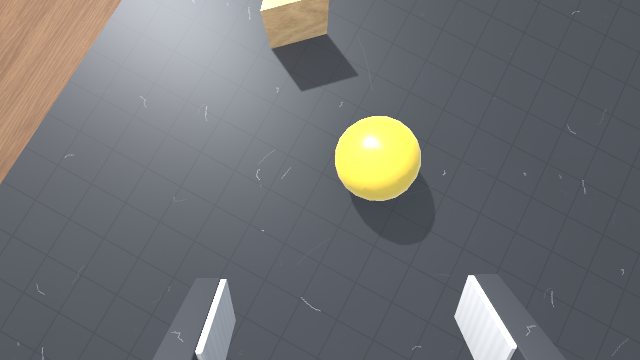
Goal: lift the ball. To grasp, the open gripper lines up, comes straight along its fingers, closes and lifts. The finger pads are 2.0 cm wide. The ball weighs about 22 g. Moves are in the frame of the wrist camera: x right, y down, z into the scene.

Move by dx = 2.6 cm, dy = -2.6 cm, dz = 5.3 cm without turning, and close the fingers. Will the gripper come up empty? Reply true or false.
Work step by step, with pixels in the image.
Open fingertips: (314, 206) and (463, 204)
Their height above the table: 1.4 cm
Way in: clear.
The fingers overlap it by 0.9 cm from their tips.
They only catch its edge, so the first finger pushes it aside.
Answer: true

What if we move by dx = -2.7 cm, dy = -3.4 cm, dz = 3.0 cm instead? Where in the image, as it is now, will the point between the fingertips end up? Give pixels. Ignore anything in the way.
(277, 193)
